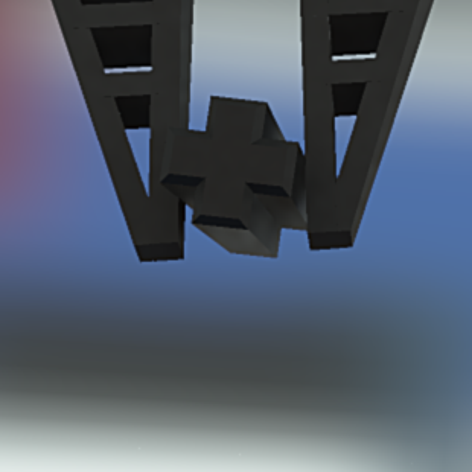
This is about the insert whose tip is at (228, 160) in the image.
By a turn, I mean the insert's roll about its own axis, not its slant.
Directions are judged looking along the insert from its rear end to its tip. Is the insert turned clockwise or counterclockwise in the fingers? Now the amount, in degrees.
10° counterclockwise
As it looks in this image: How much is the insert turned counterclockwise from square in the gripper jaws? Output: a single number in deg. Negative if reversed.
-10
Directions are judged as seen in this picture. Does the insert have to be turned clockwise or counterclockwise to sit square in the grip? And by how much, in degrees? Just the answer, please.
10° counterclockwise
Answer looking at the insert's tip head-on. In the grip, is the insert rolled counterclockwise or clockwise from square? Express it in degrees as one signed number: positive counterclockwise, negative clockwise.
-10
